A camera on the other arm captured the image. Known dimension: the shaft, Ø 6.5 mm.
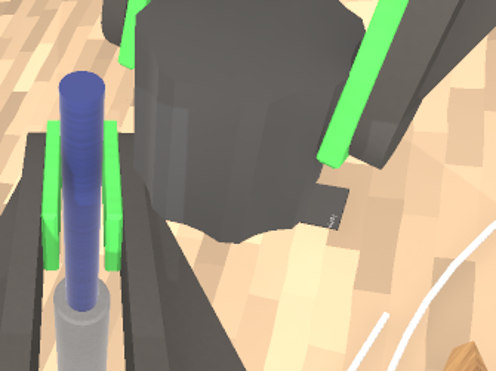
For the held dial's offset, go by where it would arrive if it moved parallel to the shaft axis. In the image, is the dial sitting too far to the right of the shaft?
Yes
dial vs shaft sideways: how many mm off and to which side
18.7 mm, right
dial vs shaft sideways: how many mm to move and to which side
18.7 mm, left
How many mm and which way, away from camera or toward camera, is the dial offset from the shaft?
13.8 mm toward the camera.
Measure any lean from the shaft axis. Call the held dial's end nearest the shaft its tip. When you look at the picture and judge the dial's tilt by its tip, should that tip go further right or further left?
The tip should go further left.
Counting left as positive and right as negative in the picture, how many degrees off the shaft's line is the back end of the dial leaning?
3°
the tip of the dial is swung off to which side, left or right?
right
